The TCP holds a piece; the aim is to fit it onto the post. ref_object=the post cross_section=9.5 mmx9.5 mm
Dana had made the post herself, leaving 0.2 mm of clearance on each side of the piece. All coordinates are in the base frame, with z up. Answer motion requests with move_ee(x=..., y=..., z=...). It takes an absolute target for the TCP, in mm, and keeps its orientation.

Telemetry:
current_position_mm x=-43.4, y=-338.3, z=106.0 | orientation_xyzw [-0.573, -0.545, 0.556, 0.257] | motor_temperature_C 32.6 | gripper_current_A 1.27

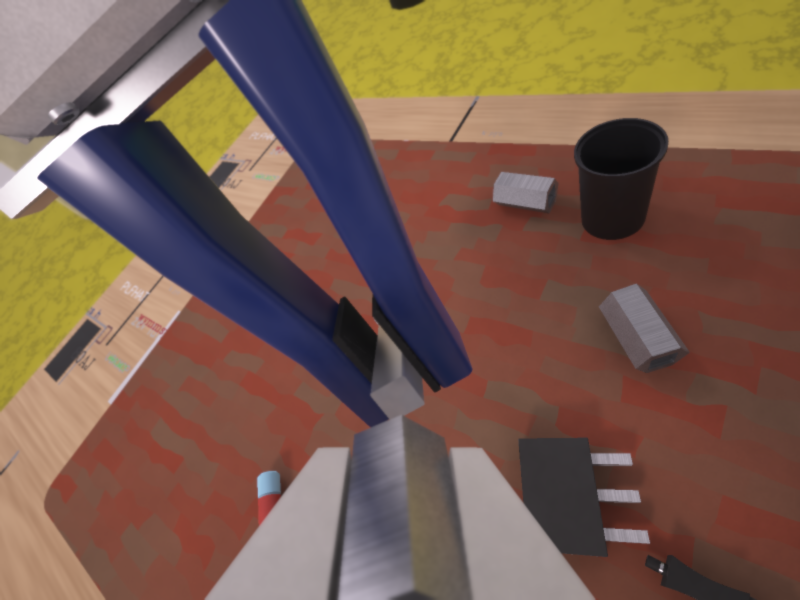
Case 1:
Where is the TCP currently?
x=-43.4, y=-338.3, z=106.0

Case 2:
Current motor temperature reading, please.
32.6 C
